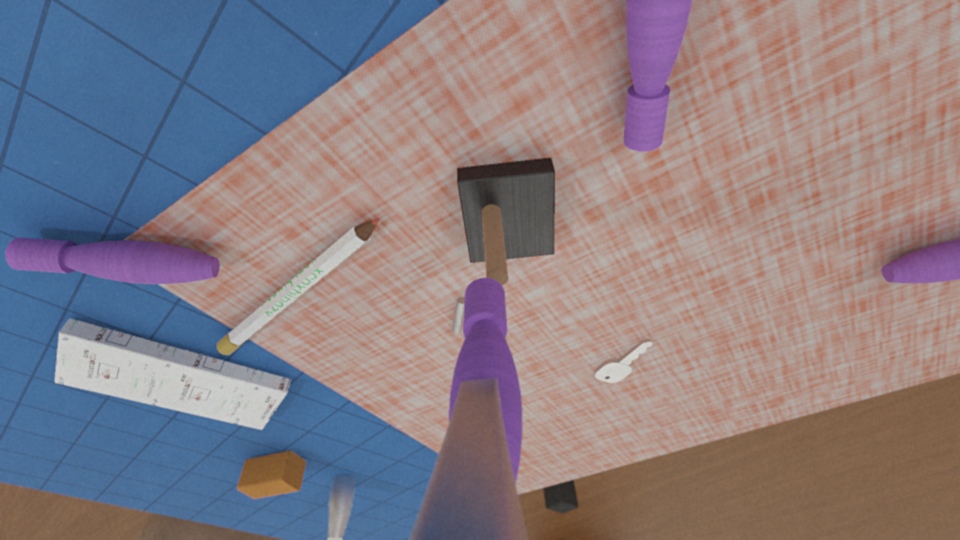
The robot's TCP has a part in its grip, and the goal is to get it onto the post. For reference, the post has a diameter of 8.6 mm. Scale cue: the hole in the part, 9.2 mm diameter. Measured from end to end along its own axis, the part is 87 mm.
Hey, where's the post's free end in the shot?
(497, 279)
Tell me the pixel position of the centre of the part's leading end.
(484, 294)
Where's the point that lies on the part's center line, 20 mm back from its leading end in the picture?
(485, 327)
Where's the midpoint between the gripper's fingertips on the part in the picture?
(486, 413)
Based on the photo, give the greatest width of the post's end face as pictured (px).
22
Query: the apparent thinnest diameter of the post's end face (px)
15
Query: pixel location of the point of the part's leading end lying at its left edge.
(464, 295)
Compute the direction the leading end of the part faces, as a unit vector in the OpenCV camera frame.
[0.01, -0.52, 0.85]
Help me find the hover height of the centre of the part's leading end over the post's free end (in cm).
0.68
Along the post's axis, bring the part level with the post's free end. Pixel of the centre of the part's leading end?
(484, 281)
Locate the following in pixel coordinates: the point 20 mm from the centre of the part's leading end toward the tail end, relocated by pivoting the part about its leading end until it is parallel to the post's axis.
(487, 336)
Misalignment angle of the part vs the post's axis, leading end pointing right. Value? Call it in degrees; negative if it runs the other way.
2
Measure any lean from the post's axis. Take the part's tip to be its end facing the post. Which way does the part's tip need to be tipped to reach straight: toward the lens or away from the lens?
Toward the lens, by 13°.
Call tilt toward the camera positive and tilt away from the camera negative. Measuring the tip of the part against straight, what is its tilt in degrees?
-13°
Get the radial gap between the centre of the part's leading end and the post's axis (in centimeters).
0.53
